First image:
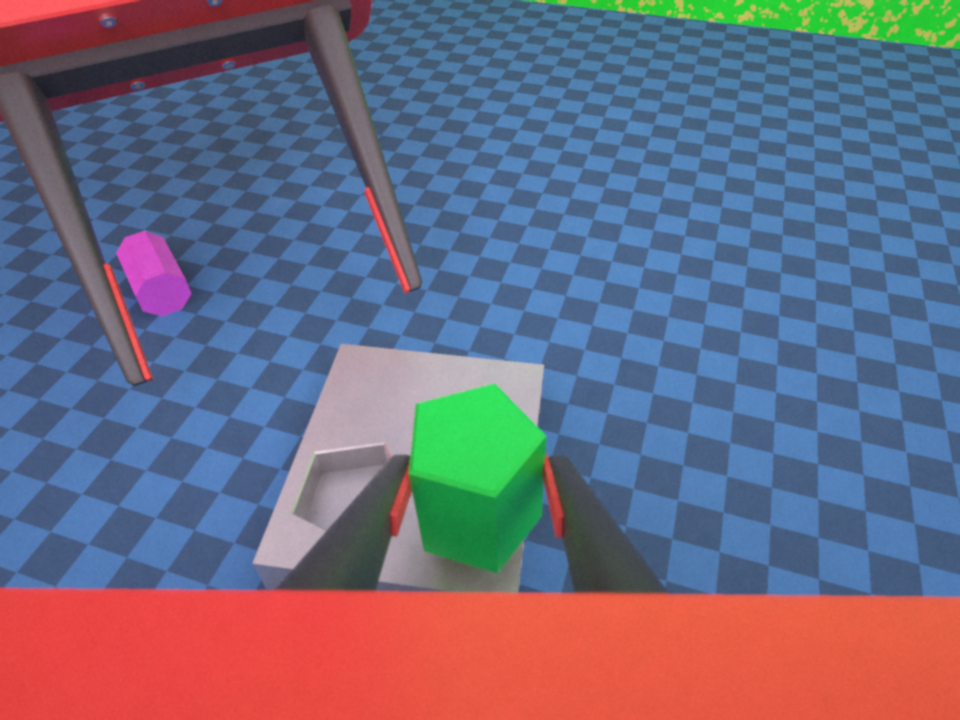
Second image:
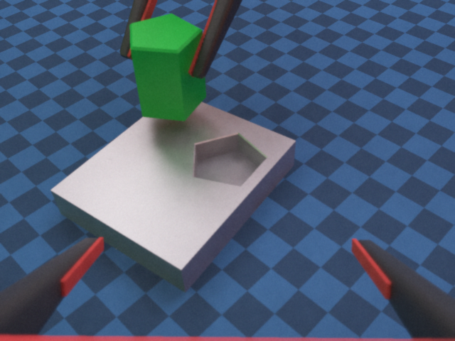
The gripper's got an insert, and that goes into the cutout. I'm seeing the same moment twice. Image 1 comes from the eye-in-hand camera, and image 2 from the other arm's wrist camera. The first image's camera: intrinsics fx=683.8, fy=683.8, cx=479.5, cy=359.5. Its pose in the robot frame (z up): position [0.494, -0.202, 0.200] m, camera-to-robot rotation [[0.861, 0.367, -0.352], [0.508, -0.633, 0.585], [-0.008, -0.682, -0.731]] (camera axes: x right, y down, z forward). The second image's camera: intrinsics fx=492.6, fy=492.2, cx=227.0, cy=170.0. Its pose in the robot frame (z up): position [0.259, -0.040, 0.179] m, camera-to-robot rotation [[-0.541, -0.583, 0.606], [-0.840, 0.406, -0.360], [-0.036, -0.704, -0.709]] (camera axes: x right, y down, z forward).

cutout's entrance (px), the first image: (351, 487)
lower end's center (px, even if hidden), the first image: (477, 518)
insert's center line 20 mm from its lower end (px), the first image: (475, 478)
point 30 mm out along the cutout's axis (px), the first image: (335, 427)
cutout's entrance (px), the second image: (226, 158)
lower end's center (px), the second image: (171, 102)
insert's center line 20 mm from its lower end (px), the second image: (166, 68)
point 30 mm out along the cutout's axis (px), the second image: (224, 107)
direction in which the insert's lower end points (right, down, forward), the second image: [0.01, 0.69, 0.72]
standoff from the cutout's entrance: 9.4 mm
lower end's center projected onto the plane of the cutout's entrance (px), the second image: (173, 116)
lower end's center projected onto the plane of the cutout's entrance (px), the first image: (478, 535)
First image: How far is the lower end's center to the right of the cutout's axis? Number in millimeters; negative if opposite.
34.9
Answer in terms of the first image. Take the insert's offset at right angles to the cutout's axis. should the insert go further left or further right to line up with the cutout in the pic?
further left
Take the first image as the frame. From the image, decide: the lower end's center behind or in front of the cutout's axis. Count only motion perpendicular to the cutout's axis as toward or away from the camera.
in front
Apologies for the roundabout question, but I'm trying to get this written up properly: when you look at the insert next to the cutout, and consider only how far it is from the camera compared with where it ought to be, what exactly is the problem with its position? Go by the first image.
It's too close to the camera
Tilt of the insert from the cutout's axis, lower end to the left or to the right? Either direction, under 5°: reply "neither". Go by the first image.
neither
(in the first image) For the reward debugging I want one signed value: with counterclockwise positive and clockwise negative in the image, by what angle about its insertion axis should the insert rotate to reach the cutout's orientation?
-7.8°
